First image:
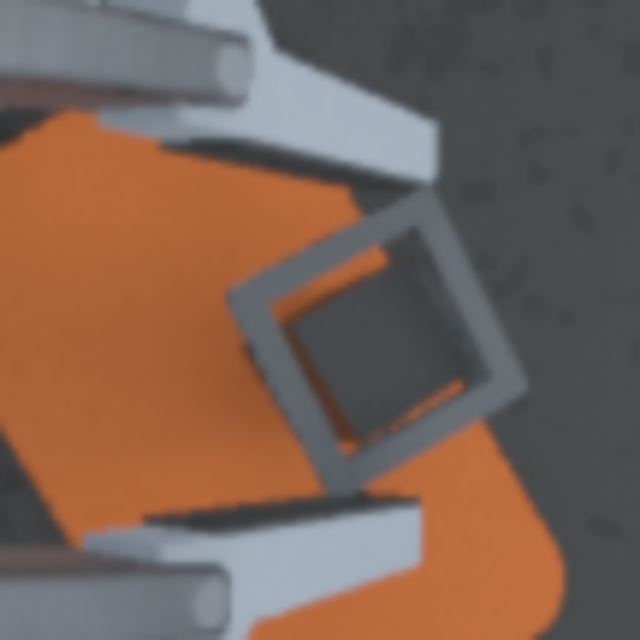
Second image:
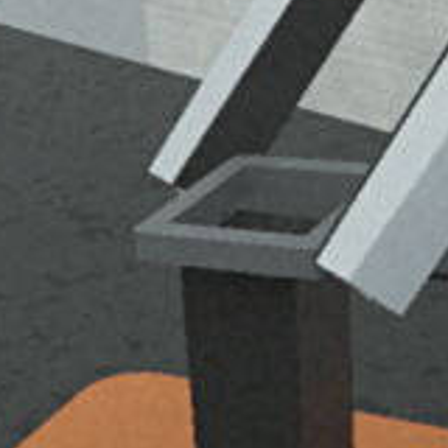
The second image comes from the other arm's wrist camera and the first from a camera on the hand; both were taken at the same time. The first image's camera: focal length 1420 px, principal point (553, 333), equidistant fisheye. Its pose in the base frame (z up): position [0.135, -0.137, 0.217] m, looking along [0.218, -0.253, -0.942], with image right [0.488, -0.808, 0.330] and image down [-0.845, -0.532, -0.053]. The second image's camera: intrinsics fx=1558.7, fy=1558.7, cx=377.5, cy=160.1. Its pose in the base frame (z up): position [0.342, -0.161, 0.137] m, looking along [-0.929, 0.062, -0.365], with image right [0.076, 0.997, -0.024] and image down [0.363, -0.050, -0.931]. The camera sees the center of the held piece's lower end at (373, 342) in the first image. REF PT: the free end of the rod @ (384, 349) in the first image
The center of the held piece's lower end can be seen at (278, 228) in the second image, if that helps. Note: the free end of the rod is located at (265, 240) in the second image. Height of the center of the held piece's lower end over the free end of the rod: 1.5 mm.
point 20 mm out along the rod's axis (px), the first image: (425, 341)
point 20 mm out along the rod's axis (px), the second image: (256, 92)
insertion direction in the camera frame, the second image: [0.02, 0.93, 0.37]
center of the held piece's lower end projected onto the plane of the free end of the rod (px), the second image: (278, 238)
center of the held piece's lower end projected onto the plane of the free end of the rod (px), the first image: (370, 342)
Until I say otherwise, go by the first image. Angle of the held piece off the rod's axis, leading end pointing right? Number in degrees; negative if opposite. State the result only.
-3.4
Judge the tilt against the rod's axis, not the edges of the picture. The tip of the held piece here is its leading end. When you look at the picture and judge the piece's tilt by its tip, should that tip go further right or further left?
The tip should go further right.
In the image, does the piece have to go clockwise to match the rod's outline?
No.
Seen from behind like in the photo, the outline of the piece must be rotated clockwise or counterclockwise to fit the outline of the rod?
counterclockwise
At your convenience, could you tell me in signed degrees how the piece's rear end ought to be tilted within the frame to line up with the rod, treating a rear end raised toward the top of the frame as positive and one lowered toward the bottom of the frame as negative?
+3.2°
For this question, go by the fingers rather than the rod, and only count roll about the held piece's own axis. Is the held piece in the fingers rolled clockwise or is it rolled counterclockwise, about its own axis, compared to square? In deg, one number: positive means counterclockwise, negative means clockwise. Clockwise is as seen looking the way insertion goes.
30.2
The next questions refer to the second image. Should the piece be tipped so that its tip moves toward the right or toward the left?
Its tip should move toward the left.
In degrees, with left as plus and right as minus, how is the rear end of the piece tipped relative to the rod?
+4.6°
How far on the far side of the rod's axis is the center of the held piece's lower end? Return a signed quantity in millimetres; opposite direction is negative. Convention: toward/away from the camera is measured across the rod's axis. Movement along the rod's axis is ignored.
0.2
